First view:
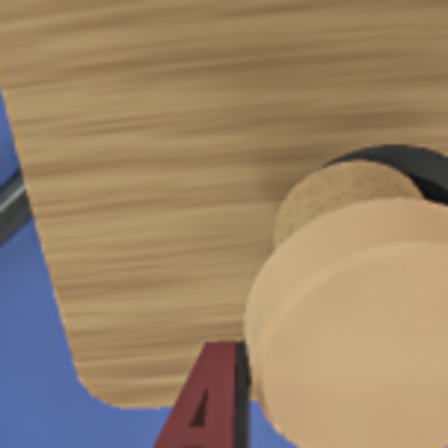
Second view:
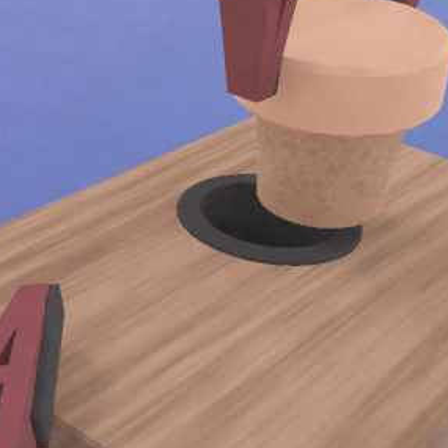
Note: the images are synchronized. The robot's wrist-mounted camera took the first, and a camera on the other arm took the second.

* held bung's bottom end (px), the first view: [351, 229]
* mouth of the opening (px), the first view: [389, 245]
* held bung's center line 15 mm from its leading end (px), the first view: [372, 292]
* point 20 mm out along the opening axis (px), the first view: [405, 331]
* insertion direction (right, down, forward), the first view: [0.04, -0.60, 0.80]
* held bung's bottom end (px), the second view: [319, 194]
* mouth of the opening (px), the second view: [269, 212]
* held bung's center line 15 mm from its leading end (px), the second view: [330, 114]
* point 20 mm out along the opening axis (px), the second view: [288, 103]
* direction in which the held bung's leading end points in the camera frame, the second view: [0.01, 0.83, 0.56]
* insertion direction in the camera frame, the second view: [-0.07, 0.87, 0.50]
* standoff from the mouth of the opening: 4 mm
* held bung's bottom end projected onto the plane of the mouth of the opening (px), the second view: [315, 215]
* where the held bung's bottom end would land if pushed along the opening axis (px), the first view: [349, 214]
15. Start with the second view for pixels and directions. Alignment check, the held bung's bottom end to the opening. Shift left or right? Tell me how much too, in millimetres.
8 mm left
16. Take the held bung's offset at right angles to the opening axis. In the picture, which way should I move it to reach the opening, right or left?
left
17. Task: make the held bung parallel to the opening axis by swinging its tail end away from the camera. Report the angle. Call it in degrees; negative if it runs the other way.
+5
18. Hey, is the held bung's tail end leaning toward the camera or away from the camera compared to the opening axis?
toward
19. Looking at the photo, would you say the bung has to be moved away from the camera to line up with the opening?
No
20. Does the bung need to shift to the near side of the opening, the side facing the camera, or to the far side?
near
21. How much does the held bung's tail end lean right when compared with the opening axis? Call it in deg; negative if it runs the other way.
-3
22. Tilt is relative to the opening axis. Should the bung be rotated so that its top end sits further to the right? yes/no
yes
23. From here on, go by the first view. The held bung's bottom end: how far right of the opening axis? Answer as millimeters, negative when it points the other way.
-5
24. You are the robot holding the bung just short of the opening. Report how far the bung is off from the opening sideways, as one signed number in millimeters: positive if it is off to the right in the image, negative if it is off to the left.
-5 mm
